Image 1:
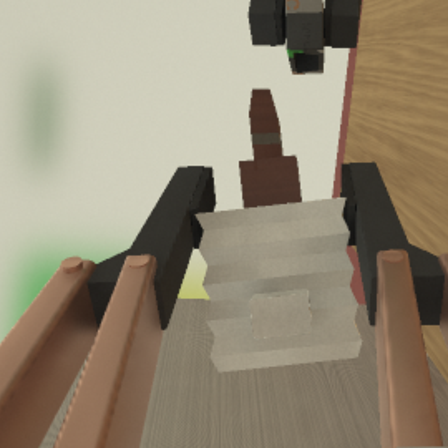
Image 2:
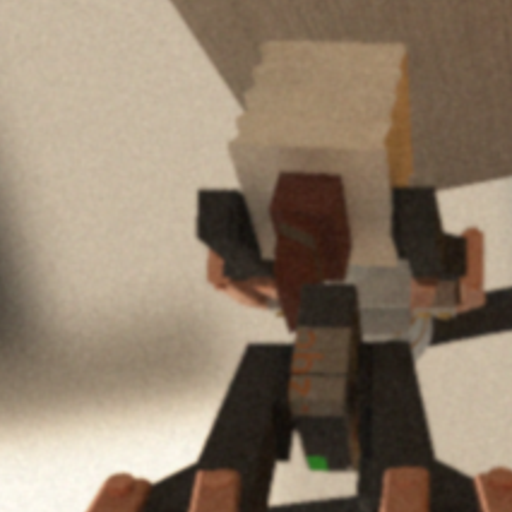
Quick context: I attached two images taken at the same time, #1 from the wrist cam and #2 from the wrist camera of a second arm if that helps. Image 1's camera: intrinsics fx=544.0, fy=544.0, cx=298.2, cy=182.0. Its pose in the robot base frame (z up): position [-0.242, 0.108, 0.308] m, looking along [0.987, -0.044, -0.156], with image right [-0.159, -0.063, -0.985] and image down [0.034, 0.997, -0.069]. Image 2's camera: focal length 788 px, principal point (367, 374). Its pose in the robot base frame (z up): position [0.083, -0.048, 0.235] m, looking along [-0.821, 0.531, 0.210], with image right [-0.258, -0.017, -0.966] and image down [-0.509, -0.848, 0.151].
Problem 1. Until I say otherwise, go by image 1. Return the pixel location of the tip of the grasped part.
(263, 94)
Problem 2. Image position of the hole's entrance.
(306, 63)
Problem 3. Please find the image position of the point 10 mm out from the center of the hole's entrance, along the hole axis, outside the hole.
(307, 92)
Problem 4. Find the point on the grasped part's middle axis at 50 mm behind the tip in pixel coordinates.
(280, 250)
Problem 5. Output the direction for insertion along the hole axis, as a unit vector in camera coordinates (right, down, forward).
[-0.02, -1.00, 0.03]
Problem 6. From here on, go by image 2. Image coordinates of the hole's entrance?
(336, 326)
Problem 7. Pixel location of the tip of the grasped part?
(292, 313)
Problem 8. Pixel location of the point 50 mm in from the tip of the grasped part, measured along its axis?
(327, 172)
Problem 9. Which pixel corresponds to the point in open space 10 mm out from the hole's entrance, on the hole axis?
(340, 292)
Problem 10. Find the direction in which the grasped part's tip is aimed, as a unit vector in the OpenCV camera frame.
[-0.15, 0.85, -0.50]
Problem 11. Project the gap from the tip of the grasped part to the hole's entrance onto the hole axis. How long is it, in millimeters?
12.8 mm
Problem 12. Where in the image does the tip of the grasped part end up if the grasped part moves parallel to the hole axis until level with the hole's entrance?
(286, 355)
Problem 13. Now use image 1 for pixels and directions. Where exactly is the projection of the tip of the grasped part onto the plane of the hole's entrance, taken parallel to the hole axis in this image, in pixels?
(262, 54)
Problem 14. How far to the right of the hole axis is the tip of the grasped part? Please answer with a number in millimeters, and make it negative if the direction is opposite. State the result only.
-14.6
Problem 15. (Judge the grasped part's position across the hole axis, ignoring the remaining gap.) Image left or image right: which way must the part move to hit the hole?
Image right
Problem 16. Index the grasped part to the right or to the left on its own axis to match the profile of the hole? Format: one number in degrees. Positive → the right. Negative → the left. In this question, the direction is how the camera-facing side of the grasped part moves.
-2
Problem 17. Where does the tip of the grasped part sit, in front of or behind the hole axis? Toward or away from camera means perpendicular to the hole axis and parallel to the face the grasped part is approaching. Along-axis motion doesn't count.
in front
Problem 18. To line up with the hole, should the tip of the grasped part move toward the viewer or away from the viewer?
away
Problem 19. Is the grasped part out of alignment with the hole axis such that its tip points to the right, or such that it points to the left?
left
